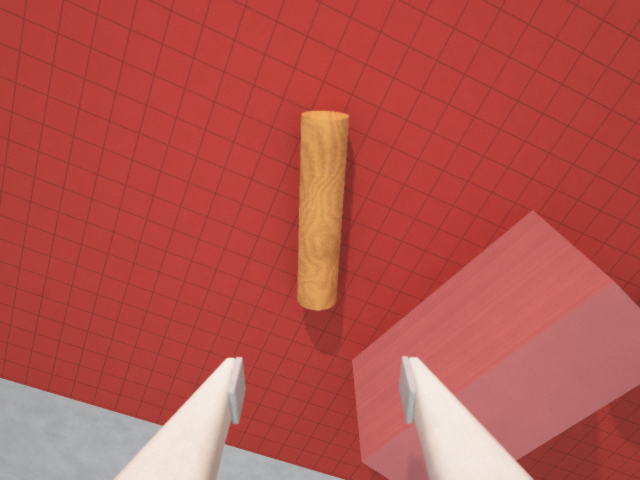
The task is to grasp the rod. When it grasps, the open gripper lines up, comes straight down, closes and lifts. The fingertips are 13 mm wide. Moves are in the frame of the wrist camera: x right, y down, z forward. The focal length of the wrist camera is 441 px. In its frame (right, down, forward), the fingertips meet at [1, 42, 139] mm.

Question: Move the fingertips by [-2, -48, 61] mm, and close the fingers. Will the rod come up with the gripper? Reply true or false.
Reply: false

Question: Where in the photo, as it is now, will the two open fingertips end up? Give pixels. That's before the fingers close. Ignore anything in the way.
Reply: [262, 226] and [370, 225]

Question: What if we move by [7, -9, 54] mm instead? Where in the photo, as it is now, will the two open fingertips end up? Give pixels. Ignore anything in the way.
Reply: [281, 314] and [393, 314]

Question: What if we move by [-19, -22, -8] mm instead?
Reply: [176, 307] and [341, 306]
